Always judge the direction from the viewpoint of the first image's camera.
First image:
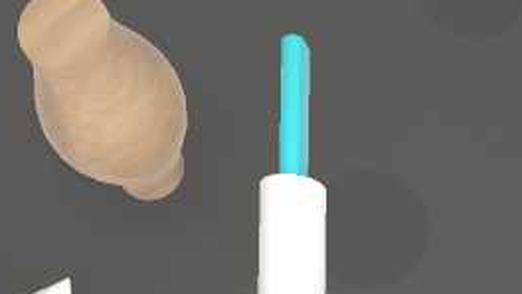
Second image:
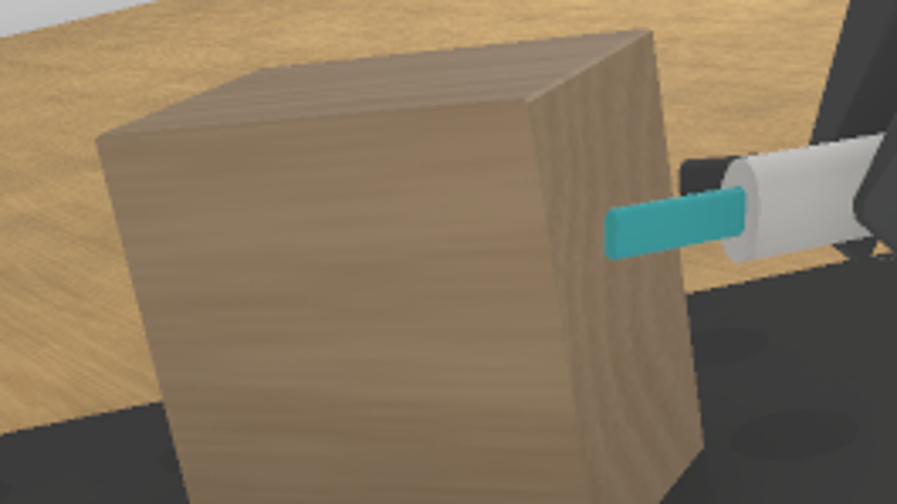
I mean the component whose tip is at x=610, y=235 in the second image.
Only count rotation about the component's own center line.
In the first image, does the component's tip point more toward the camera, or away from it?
Away
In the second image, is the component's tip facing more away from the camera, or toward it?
Toward
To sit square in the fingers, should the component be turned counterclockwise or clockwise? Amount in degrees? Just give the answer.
Clockwise, 14.2 degrees
